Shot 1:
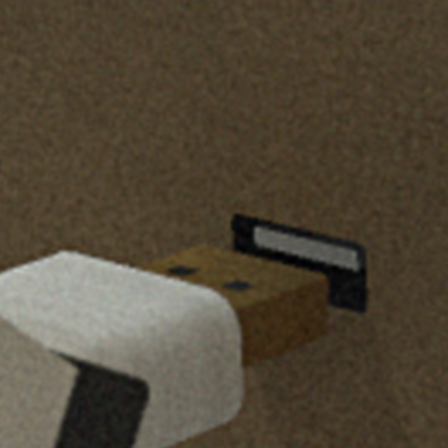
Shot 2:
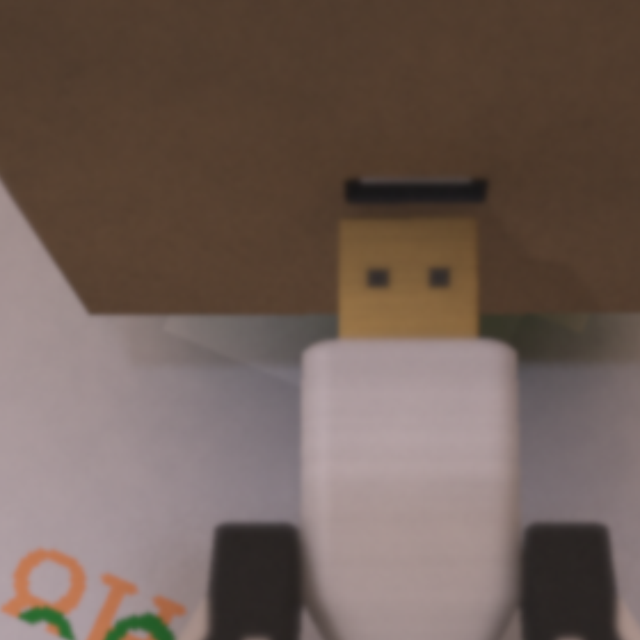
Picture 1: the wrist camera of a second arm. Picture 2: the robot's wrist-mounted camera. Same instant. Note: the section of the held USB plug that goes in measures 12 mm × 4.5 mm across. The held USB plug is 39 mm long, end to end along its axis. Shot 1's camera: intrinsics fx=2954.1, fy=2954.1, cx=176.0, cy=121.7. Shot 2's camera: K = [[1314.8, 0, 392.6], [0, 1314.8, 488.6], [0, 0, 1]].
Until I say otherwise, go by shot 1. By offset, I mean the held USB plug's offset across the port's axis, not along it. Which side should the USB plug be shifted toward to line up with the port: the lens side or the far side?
the lens side
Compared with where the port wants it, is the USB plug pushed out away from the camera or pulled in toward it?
Pushed out
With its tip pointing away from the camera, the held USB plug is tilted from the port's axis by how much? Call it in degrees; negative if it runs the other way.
0
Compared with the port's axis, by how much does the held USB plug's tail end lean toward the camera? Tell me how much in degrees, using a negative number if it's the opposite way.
0
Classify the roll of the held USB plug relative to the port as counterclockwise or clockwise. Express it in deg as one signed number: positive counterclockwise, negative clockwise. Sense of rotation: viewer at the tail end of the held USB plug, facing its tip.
0
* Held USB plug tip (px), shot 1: [265, 288]
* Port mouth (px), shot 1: [298, 262]
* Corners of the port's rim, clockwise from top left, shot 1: [231, 211], [366, 244], [367, 315], [233, 280]
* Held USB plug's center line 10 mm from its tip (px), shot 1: [167, 325]
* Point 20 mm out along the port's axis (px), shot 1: [99, 337]
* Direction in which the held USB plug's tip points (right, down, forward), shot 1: [0.69, -0.22, 0.69]
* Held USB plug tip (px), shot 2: [408, 226]
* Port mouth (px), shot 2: [416, 191]
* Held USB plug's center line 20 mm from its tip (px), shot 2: [409, 444]
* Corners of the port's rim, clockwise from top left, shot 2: [343, 178], [490, 178], [485, 203], [345, 204]
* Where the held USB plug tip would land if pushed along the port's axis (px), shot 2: [407, 197]
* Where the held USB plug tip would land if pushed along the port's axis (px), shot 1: [291, 278]
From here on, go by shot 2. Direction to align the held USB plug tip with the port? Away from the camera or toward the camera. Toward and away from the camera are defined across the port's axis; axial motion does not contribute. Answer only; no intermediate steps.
Toward
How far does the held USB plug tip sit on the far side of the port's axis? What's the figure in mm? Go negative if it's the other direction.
1.3
